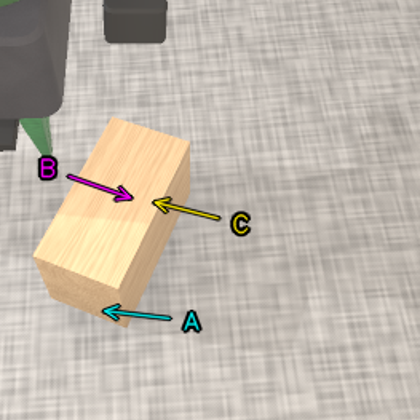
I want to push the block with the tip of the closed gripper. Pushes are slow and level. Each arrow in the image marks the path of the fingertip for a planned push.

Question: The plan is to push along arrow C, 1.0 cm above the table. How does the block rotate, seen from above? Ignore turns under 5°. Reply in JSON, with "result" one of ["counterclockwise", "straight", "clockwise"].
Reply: {"result": "counterclockwise"}
